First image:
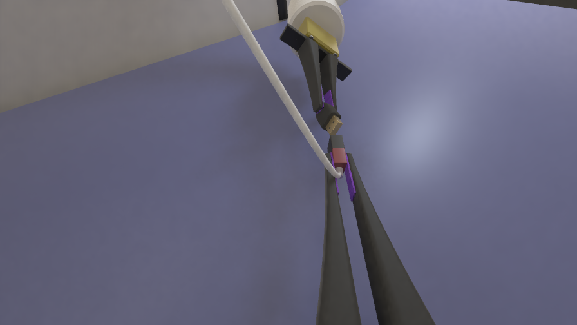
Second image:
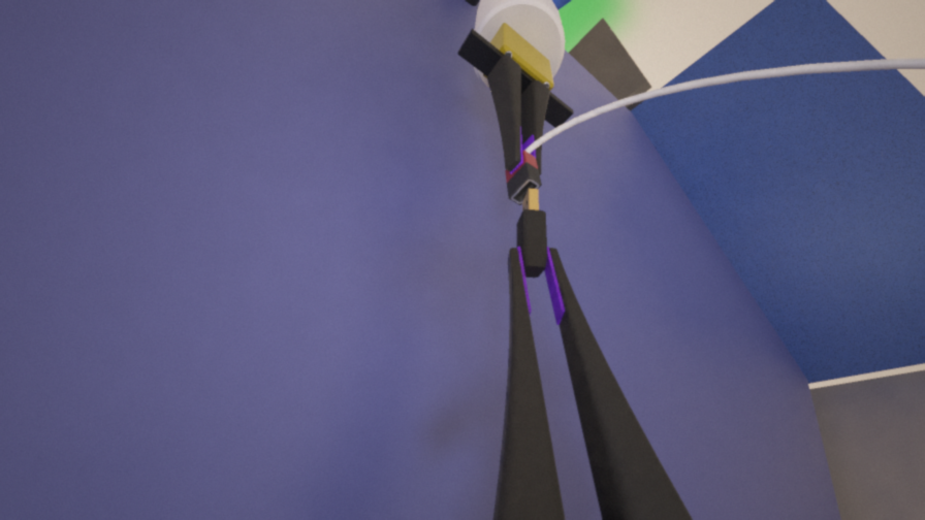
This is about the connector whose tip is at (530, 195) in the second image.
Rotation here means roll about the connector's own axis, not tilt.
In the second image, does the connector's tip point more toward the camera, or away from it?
Away
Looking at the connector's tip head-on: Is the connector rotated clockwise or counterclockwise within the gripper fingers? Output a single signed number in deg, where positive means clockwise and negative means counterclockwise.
-3
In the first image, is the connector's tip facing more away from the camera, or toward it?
Toward
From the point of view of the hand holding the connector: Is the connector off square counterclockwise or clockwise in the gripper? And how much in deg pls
Clockwise, 3°
